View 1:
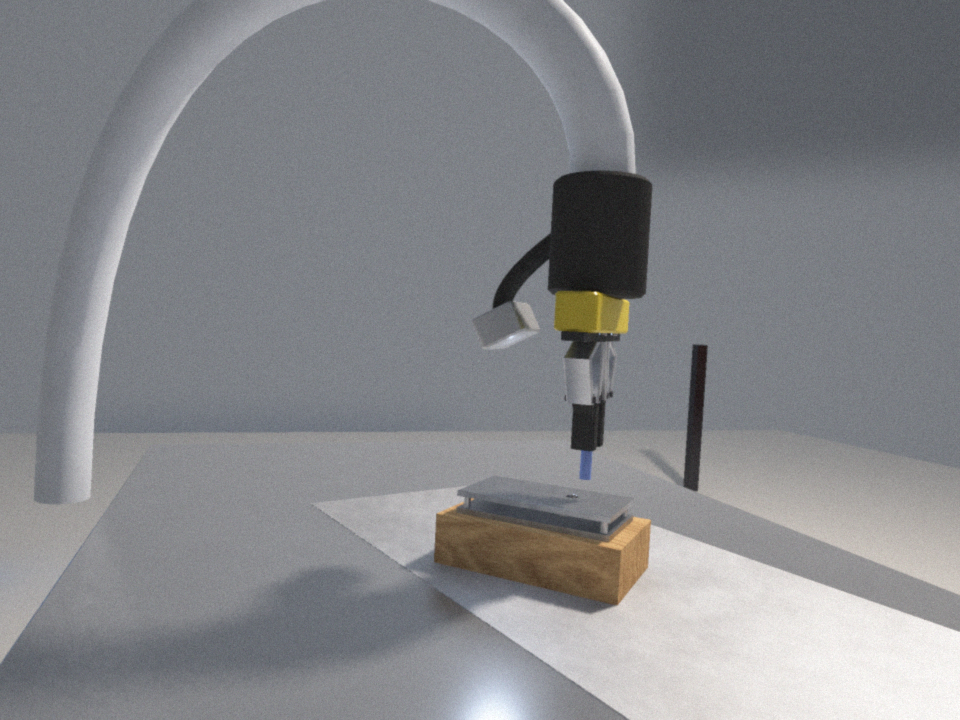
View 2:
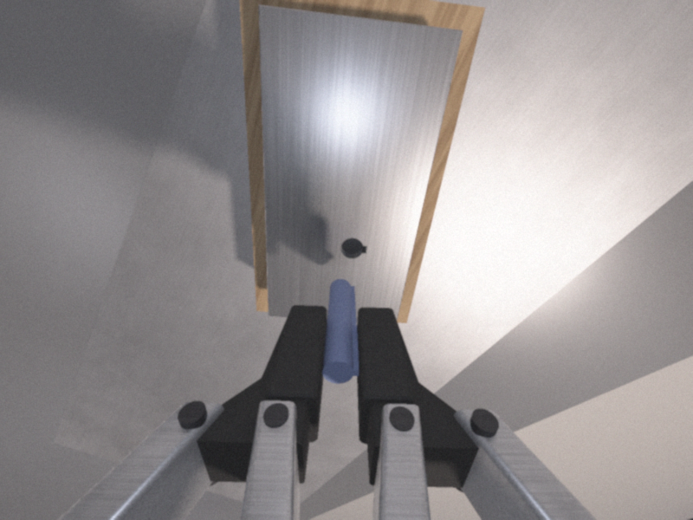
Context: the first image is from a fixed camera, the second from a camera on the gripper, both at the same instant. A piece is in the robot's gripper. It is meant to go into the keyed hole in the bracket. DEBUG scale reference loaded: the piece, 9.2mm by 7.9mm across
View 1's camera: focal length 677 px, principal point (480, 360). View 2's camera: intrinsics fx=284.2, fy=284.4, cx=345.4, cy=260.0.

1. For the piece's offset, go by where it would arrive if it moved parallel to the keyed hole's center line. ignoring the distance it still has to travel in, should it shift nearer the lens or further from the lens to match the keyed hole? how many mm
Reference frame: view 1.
further from the lens, 6 mm
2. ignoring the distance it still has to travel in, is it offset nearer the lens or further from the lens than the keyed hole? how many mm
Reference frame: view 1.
nearer the lens, 6 mm
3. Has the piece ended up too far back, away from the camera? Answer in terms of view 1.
No
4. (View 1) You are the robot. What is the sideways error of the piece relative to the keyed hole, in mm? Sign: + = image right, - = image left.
+8 mm
